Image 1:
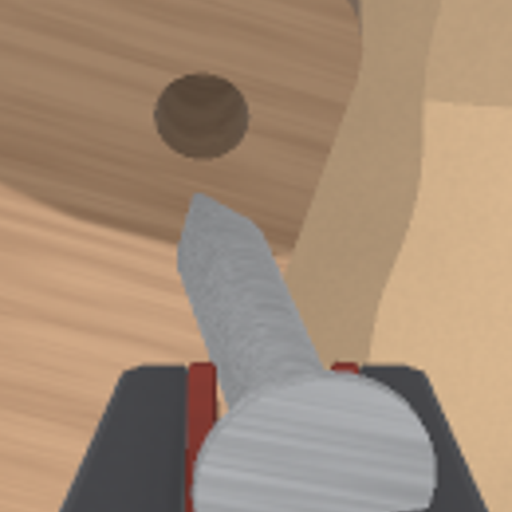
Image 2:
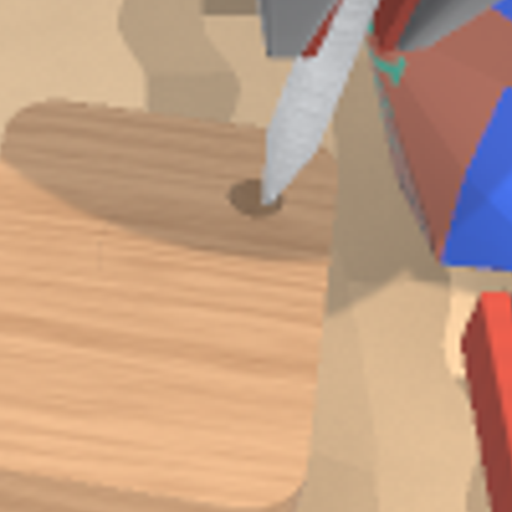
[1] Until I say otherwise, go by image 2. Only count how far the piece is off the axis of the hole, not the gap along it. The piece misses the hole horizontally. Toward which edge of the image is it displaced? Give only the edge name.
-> right
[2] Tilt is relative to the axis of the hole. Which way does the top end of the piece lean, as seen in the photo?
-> Right
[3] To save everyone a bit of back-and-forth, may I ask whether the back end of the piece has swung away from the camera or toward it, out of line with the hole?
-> Away
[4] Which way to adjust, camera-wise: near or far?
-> Far.
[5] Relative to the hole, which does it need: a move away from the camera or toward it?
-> away
